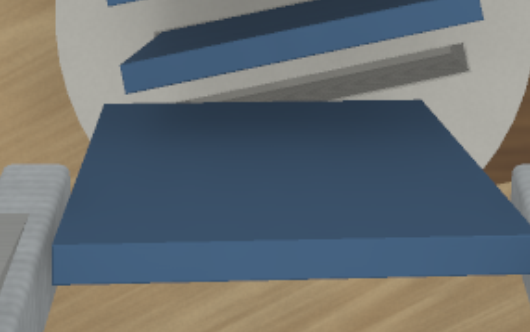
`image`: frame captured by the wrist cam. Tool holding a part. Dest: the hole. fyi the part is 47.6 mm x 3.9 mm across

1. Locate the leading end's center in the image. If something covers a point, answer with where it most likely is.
[264, 114]

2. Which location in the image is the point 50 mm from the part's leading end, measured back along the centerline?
[287, 210]

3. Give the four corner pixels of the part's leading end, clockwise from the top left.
[104, 103], [421, 99], [421, 125], [104, 129]

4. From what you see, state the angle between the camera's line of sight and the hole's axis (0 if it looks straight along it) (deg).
8°

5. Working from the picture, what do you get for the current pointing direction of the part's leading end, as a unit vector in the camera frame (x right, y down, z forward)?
[-0.07, 0.00, 1.00]

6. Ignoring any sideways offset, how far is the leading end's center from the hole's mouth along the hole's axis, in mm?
Can't tell exactly from nearly end-on: about 0 to 17 mm. A look from the side would settle it.

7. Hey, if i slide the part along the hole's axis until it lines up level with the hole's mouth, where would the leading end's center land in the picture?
[267, 100]

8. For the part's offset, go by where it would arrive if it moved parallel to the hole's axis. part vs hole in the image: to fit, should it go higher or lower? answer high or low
high

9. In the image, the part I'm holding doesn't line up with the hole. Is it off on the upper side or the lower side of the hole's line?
lower

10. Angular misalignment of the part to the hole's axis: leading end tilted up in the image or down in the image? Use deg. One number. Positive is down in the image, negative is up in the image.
-3

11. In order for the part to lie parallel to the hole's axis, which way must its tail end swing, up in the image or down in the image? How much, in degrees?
up, 3°

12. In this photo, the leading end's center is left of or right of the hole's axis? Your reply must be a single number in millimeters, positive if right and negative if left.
-8

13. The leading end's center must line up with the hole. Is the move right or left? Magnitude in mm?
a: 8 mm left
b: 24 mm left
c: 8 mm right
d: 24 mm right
c

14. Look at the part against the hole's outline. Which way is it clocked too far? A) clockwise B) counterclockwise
A

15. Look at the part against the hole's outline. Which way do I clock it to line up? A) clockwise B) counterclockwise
B
